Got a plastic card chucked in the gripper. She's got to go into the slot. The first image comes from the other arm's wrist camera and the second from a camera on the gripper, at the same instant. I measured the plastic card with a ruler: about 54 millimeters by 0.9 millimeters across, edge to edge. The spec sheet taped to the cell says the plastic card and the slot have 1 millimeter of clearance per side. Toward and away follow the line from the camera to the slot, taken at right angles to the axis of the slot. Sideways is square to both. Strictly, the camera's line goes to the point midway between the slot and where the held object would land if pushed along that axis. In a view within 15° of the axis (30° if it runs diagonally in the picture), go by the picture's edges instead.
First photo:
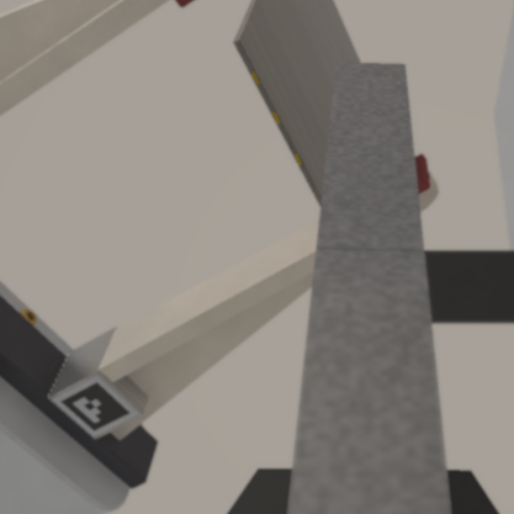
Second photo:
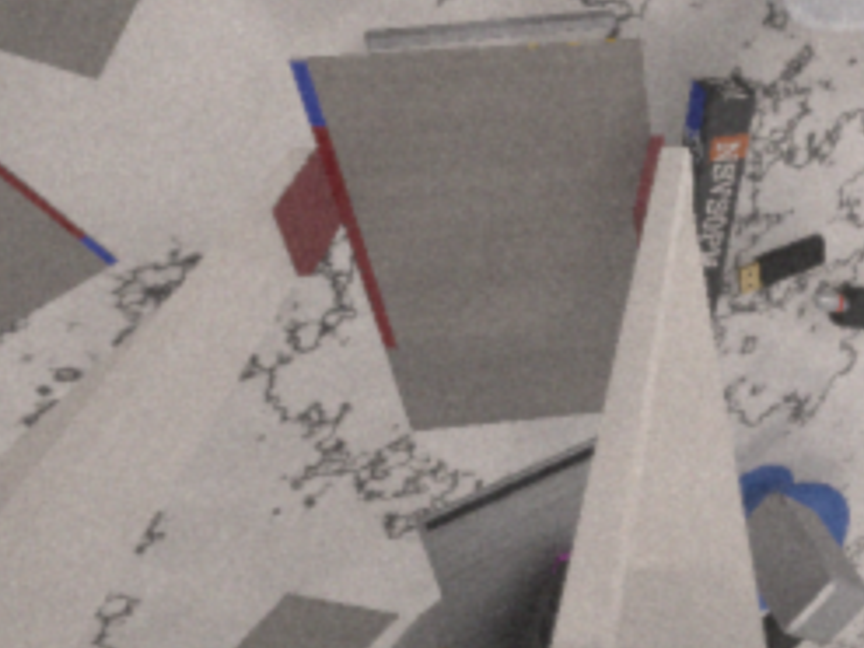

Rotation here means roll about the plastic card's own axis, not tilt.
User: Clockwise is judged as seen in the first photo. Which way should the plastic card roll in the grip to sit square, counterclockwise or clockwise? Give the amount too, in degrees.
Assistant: counterclockwise, 8°
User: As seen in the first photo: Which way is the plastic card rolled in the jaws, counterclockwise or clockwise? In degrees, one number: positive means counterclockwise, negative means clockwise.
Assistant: -8
